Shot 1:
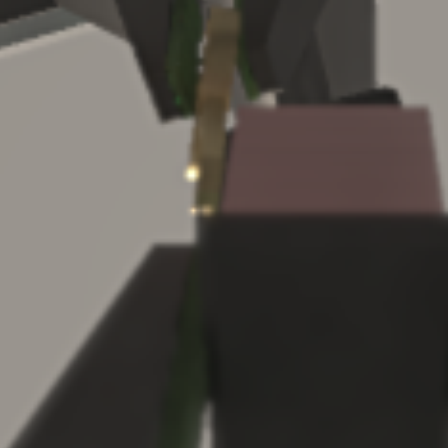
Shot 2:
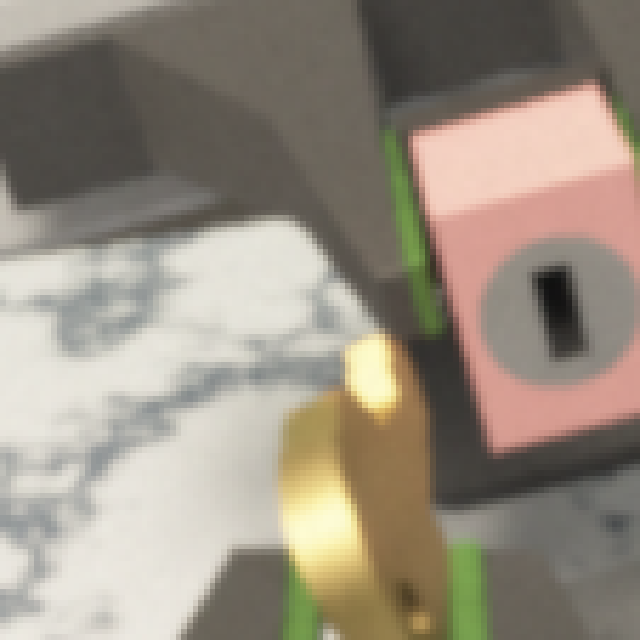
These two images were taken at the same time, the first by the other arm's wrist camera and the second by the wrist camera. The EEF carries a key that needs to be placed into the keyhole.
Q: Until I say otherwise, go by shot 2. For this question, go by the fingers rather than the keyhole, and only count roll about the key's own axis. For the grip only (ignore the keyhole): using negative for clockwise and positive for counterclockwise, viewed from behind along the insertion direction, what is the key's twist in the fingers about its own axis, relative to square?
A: 27°
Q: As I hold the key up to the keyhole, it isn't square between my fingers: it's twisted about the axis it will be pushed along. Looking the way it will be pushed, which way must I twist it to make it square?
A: Clockwise
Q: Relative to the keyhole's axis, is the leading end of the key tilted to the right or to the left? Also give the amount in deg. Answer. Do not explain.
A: 3 degrees right
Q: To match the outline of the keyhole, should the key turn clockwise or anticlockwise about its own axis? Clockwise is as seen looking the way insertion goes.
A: Clockwise
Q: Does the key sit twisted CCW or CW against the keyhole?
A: It sits twisted 11° CCW.
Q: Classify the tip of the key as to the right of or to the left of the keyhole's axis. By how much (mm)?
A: 13.7 mm left
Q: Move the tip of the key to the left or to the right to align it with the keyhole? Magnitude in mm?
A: 13.7 mm right
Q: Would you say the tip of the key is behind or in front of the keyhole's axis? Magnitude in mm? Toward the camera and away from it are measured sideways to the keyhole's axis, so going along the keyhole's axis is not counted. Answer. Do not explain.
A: 8.1 mm in front
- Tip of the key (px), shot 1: [206, 201]
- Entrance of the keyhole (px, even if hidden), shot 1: [333, 216]
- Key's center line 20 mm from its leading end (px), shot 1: [211, 123]
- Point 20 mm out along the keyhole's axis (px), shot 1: [333, 121]
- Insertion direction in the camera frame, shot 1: [0.00, 0.56, -0.83]
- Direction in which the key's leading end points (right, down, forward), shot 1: [0.06, 0.55, -0.83]
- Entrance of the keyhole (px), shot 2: [560, 313]
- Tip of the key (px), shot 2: [387, 359]
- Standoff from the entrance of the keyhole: 18.1 mm
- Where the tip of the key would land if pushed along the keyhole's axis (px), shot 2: [374, 264]
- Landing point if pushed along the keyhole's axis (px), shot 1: [190, 293]
